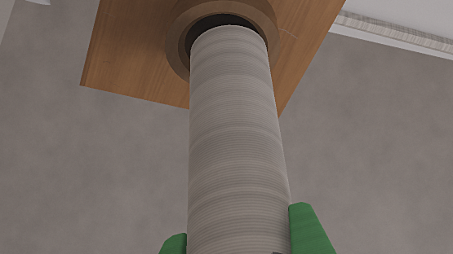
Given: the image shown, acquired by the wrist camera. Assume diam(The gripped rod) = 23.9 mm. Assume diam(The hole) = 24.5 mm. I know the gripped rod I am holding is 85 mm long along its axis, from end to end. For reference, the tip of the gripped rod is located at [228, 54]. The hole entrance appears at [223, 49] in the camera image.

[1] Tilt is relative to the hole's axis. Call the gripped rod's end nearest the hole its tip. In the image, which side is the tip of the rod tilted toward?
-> Left

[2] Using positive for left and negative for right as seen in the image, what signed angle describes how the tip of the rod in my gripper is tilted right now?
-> 2°

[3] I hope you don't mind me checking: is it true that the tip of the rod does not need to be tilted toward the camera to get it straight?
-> Yes

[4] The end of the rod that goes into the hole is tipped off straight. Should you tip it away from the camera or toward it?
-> away

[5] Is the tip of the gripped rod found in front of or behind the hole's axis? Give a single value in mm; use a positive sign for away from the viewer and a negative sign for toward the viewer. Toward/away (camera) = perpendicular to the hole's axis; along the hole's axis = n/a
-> 0.5
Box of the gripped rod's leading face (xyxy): [190, 25, 266, 80]
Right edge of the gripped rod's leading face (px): [266, 52]
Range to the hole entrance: 15.1 cm
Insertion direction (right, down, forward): [-0.07, -0.57, 0.82]
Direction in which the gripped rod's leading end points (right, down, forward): [-0.10, -0.63, 0.77]
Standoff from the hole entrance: 2.1 mm
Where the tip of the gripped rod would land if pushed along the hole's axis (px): [228, 50]
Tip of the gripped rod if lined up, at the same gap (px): [223, 53]
